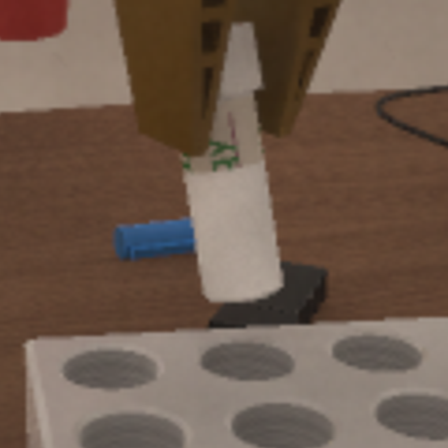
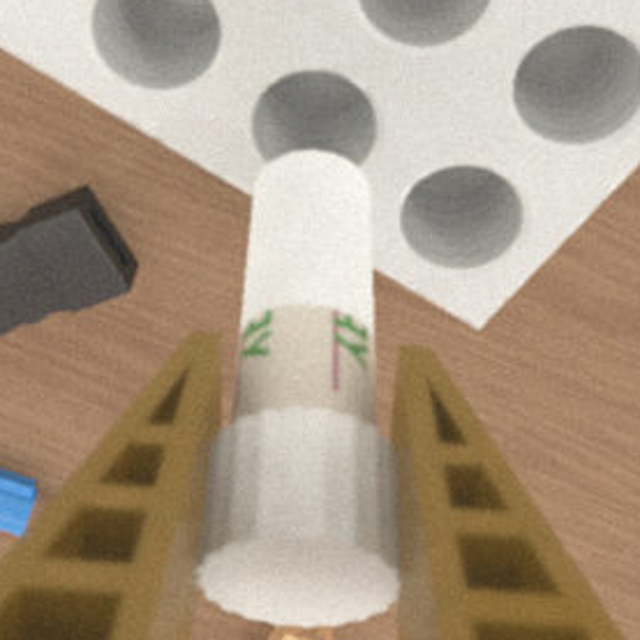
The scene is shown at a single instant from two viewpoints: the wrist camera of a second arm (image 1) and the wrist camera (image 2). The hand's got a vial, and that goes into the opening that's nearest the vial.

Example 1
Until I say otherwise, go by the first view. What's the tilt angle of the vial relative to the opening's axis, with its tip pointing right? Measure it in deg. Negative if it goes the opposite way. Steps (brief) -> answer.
Tip at [243, 293]
30 mm back along its center line: [220, 147]
If it were straight, that would be at [250, 150]
The difference has a component of 29.7 px left
At about 5.09 px/mm, that's 29.7 / 5.09 = 5.8 mm
Its rear end leans asin(5.8 / 30) = 11° that way, so its tip points right
Answer: +11

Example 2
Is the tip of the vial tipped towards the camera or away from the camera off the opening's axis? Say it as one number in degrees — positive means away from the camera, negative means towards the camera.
-9

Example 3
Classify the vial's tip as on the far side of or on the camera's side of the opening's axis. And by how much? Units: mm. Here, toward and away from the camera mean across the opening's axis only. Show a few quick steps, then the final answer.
The first view: tip at [243, 293], opening at [247, 357]
The second view: tip at [311, 187], opening at [313, 131]
Let g be the gap along the axis, d the offset away from the first view's camera, and s the offset to the right in the first view
s ≈ -1.5 mm
In the first view it looks 12.9 mm out along the axis: 0.9 g + 0.43 d = 12.9
In the second view it looks 0.3 mm across the axis (right is positive): -0.71 d - 0.7 s = 0.3
Solving: g = 13.8 mm, d = 1.1 mm
Answer: far side, 1.1 mm
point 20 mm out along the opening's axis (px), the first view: [252, 266]
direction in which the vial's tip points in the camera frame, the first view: [0.18, 0.96, 0.23]
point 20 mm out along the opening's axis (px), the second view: [308, 200]
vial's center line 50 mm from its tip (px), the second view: [300, 546]
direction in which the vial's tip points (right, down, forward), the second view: [0.05, -0.63, 0.78]
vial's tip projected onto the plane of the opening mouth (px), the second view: [314, 141]
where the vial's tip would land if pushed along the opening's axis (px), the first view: [240, 354]

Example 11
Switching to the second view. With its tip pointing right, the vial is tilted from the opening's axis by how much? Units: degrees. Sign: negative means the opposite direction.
-1

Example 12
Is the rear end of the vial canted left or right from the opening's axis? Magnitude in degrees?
right, 1°
